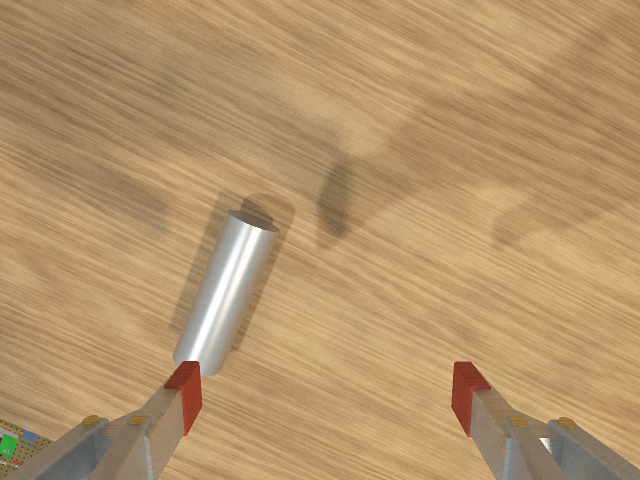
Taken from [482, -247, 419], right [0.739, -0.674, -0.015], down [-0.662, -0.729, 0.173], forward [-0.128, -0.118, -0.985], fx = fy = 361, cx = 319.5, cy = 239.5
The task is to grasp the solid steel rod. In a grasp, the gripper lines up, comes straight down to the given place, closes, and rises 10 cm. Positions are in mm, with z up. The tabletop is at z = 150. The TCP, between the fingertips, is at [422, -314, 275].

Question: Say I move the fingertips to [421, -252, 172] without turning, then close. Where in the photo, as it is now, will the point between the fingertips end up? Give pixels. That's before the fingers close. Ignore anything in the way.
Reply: [264, 241]

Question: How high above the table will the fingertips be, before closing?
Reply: 22 mm

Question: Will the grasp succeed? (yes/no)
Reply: no

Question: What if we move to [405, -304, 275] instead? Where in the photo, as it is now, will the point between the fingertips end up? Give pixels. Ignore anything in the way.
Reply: [282, 392]

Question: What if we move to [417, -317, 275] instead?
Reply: [322, 397]

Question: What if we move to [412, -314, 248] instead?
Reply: [313, 367]

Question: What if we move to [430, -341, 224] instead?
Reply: [368, 358]
